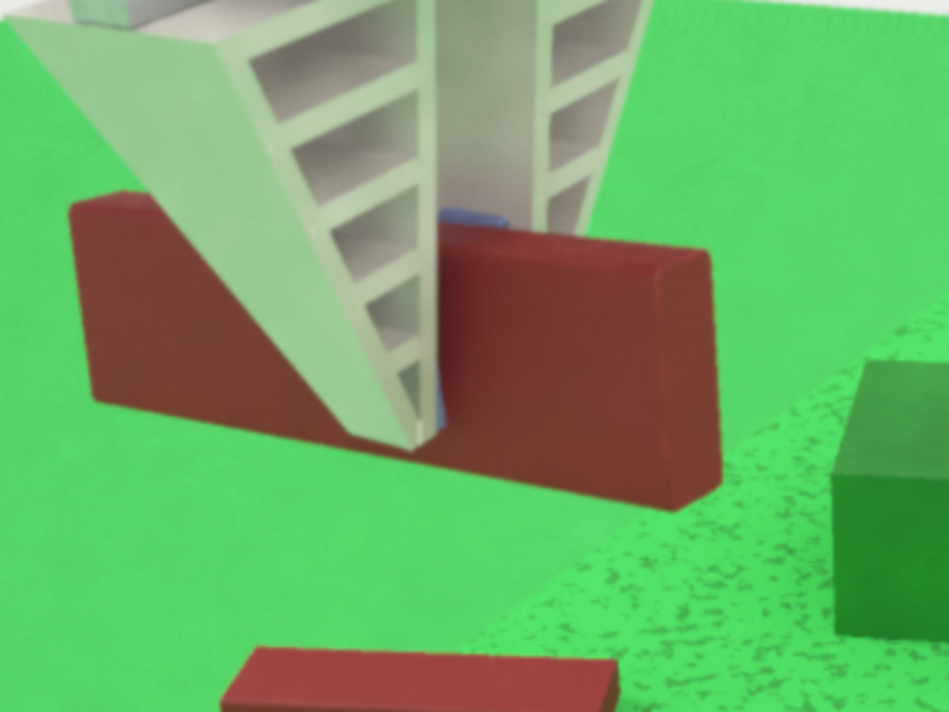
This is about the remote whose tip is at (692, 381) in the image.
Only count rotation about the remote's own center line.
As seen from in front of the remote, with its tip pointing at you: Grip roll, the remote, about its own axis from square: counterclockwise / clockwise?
clockwise
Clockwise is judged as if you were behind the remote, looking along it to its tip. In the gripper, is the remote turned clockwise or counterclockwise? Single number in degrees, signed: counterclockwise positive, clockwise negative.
9
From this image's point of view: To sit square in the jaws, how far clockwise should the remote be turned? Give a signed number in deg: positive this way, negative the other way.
-9
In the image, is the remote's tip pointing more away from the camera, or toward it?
toward
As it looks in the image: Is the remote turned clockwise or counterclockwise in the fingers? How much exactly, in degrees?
9 deg clockwise
